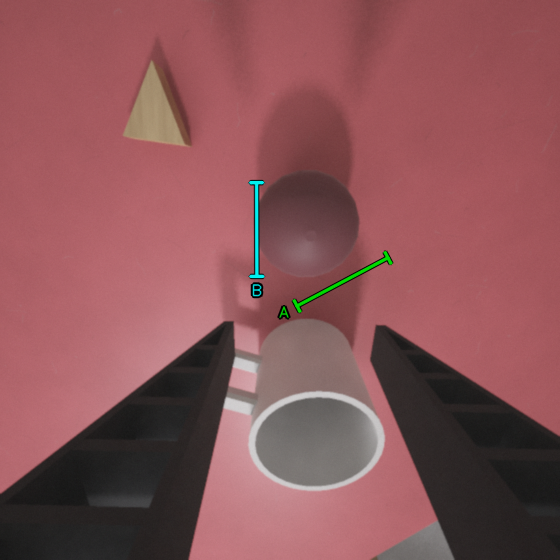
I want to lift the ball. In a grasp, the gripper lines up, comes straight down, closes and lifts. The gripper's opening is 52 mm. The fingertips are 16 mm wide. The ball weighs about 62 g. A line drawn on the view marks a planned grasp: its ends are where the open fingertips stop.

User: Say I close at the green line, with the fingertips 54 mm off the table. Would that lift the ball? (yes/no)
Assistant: no
